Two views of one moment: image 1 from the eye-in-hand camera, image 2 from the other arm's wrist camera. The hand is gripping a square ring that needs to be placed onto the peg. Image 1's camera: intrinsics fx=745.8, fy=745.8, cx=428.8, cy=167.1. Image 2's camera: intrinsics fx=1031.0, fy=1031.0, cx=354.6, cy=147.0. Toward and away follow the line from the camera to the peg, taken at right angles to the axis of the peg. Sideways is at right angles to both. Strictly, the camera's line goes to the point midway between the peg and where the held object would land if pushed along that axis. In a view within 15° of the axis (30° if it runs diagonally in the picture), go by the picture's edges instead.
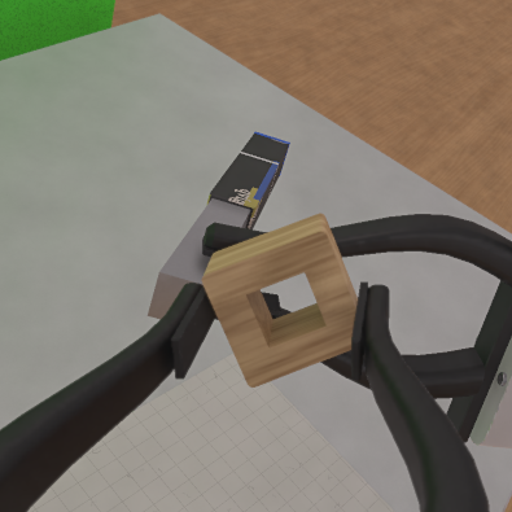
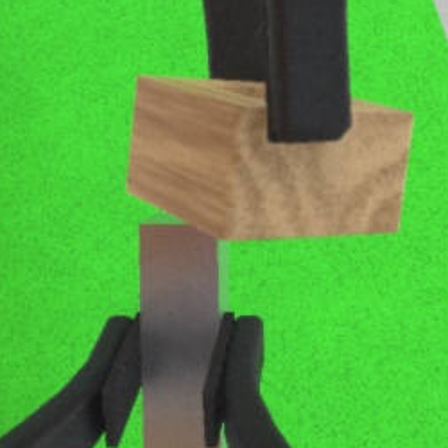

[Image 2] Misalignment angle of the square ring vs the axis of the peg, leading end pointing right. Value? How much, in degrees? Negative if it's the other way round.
-6.9
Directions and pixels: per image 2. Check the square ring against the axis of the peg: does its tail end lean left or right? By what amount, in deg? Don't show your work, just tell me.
Right, 6.9°
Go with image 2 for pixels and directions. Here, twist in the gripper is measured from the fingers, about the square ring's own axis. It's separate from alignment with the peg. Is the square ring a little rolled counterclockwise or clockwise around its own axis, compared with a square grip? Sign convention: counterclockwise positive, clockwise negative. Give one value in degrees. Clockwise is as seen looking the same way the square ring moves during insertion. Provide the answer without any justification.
+20.1
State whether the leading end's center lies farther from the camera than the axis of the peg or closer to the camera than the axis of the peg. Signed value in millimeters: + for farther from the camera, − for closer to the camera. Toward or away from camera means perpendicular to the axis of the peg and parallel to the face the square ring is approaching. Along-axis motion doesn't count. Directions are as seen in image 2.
-32
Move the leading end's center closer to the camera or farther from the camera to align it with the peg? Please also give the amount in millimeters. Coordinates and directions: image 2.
Farther, 32 mm
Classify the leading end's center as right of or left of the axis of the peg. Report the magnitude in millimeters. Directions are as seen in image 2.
Right, 13 mm
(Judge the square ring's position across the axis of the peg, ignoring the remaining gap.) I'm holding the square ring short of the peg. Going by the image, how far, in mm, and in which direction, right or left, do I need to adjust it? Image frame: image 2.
13 mm, left
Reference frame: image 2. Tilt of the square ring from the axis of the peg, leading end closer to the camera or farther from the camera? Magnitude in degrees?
Farther, 4.9°
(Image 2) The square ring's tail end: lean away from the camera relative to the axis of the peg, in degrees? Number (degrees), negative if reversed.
-4.9
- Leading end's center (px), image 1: (289, 285)
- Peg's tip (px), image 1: (178, 301)
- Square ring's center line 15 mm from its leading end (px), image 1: (287, 304)
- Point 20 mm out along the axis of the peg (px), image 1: (157, 334)
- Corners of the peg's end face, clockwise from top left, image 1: (159, 272), (209, 286), (196, 329), (147, 315)
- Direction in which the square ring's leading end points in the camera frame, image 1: [-0.15, -0.18, 0.97]
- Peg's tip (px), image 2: (184, 218)
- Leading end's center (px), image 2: (260, 211)
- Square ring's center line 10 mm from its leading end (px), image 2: (266, 152)
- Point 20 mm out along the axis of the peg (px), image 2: (182, 116)
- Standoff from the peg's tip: 5 mm
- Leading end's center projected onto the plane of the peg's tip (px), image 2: (260, 242)
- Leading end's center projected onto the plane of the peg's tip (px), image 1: (291, 277)
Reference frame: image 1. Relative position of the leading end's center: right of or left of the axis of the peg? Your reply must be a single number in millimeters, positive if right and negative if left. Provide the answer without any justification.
+27
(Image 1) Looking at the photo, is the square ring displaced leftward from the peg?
No
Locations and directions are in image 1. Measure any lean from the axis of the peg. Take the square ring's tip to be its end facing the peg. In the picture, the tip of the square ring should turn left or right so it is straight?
right
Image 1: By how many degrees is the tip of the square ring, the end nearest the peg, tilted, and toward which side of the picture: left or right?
2.9° to the left
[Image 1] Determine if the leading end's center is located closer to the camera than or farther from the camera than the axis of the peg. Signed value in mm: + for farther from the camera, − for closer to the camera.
-21
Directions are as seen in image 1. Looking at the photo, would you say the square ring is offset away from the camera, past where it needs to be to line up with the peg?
No
